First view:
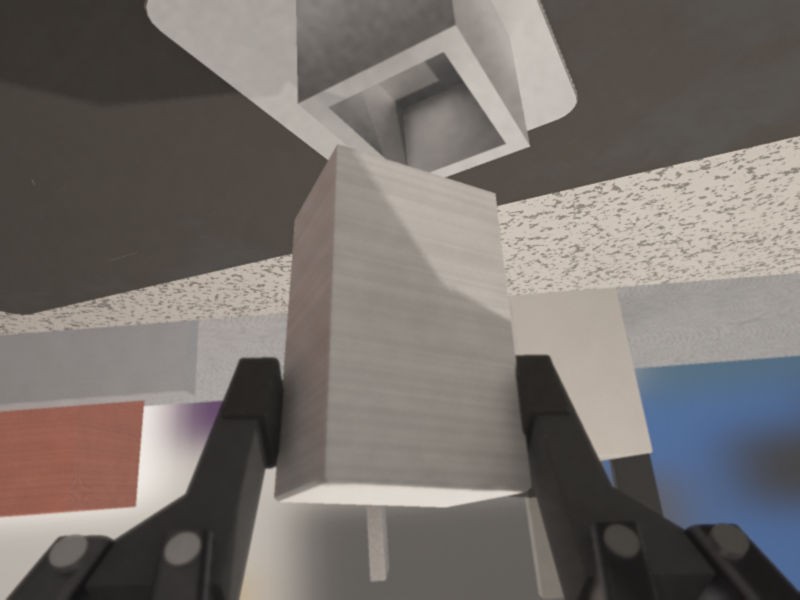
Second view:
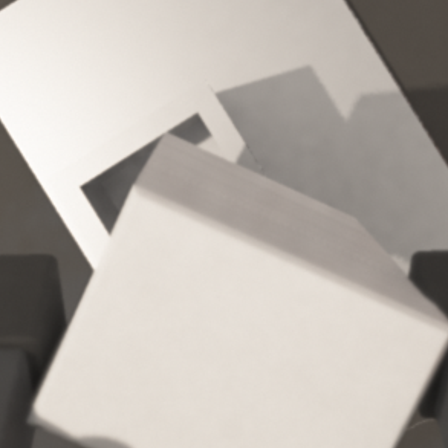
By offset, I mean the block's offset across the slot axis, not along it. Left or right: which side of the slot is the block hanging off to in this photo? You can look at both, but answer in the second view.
right
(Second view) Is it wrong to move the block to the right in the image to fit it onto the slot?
Yes
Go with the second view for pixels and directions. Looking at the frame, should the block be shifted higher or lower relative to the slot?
Higher
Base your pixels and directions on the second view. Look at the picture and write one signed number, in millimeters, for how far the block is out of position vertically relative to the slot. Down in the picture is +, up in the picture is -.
+1 mm
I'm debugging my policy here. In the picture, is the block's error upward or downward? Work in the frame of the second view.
Downward
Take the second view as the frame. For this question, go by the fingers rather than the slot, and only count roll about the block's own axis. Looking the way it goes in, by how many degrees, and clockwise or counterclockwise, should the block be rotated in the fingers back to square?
It should be rotated 25° counterclockwise back to square.
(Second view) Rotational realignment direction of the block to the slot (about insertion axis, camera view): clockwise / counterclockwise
clockwise
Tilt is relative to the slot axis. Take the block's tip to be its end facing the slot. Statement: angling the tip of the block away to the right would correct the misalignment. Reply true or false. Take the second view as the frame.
true
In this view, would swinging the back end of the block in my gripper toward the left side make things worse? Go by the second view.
No
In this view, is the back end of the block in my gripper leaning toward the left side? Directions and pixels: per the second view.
No
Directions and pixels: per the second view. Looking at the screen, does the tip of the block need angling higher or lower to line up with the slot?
Lower
